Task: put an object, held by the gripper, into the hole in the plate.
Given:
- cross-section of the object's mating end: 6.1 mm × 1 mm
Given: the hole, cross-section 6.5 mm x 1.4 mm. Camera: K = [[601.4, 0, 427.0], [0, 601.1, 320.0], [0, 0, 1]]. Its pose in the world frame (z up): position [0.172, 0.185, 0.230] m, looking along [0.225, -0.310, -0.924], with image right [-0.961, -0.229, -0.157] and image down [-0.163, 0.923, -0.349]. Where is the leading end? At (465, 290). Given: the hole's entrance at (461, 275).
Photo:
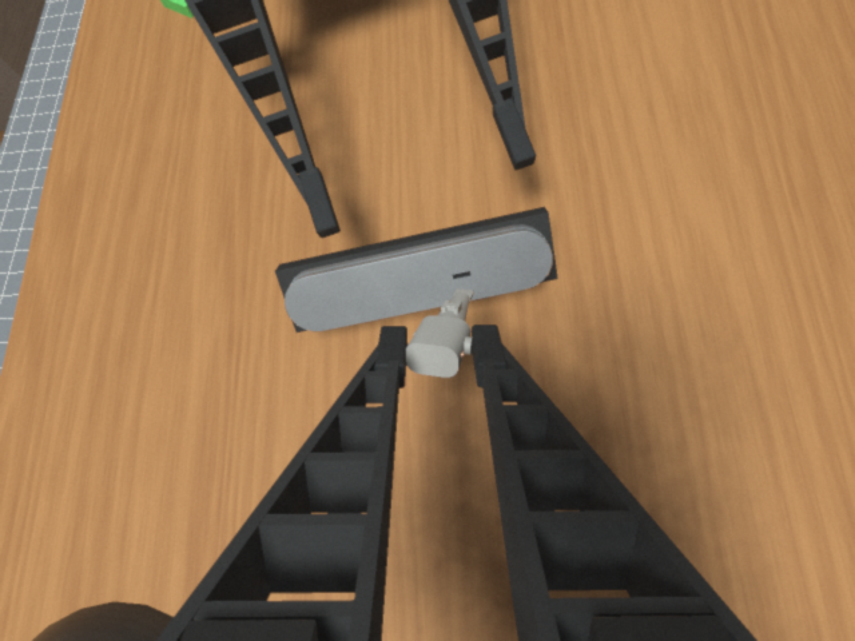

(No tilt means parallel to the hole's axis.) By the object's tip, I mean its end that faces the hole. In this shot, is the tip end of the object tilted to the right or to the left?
It's tilted to the right.
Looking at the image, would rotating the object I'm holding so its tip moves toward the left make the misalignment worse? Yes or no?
No
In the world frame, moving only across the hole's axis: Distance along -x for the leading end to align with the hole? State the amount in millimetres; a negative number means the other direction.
1
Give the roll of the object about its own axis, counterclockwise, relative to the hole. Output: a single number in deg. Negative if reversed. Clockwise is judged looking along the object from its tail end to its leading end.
-12
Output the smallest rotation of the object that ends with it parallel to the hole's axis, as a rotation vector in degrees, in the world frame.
[6, -10, 12]
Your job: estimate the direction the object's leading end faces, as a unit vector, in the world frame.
[0.01, -0.77, -0.64]
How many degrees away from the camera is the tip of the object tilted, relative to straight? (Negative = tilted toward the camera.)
-3°
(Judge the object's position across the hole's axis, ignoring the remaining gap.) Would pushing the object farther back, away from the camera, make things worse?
No
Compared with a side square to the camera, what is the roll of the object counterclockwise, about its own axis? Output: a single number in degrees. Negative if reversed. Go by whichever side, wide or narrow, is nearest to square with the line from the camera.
23
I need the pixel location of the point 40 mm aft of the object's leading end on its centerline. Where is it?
(435, 352)
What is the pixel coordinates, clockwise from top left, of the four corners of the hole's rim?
(453, 275), (469, 271), (470, 275), (453, 278)
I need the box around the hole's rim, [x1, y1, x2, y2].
[453, 271, 470, 278]
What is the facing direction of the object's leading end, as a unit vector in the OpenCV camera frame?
[0.27, -0.48, 0.83]
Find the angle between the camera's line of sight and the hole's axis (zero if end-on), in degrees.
21°
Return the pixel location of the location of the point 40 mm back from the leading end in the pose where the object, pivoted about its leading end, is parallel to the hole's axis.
(473, 343)
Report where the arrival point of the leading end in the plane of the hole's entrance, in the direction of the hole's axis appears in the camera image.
(461, 262)
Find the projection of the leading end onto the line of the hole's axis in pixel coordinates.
(466, 304)
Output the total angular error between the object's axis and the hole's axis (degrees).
16°
